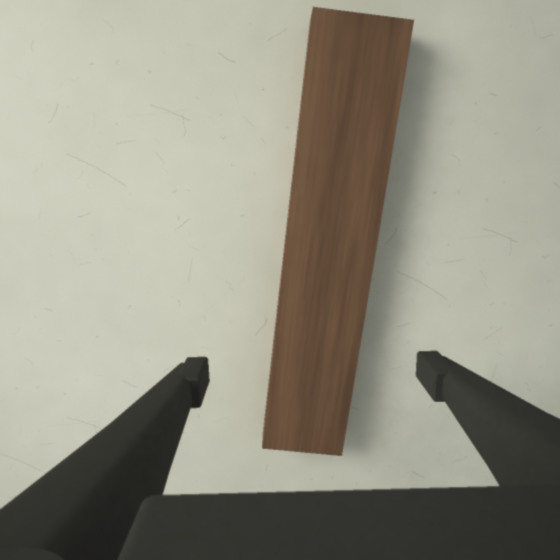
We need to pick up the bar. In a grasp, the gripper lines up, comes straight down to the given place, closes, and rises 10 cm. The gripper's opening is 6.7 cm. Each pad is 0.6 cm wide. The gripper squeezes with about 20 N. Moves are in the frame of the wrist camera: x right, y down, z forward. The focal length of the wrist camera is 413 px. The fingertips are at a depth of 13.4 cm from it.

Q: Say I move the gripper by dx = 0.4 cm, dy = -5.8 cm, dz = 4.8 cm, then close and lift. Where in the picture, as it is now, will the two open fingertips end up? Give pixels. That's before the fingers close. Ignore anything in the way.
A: [236, 215] and [388, 211]

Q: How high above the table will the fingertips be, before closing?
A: 1.0 cm

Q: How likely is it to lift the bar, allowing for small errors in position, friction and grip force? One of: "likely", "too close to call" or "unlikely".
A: likely

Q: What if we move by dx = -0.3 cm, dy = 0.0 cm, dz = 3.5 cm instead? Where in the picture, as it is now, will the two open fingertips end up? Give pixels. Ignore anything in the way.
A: [217, 351] and [381, 346]

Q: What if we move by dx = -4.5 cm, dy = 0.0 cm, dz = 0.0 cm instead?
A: [70, 369] and [277, 364]

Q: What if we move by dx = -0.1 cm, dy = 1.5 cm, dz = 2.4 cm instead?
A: [216, 395] and [391, 390]

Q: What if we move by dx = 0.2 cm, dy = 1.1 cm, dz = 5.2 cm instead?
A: [233, 370] and [382, 366]

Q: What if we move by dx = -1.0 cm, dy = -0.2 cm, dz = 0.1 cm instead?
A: [179, 362] and [384, 356]

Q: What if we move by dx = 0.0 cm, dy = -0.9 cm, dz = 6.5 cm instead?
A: [232, 322] and [371, 318]

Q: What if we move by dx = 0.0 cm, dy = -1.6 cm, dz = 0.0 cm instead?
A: [209, 319] and [415, 313]
